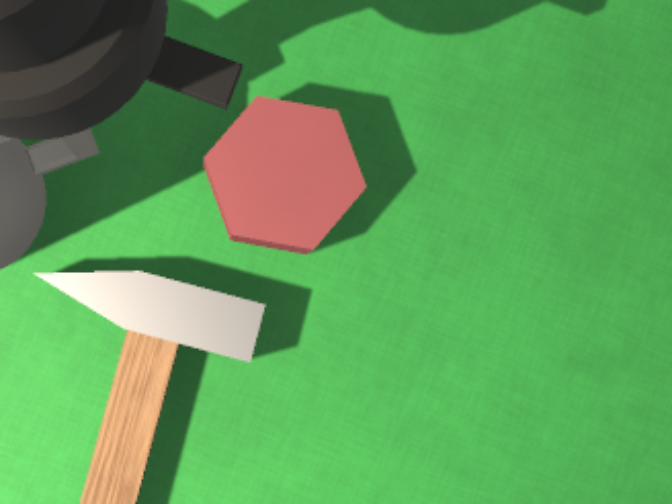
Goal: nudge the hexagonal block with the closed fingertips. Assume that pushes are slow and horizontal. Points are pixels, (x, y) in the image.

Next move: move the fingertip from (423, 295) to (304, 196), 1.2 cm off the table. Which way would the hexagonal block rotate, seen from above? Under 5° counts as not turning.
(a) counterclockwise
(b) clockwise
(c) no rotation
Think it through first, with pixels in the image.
In the image, it goes mostly left.
The center of mass is at (282, 177).
The push's line passes through the center of mass.
Pushing left, through the center of mass, slides it with almost no turn.
Answer: c
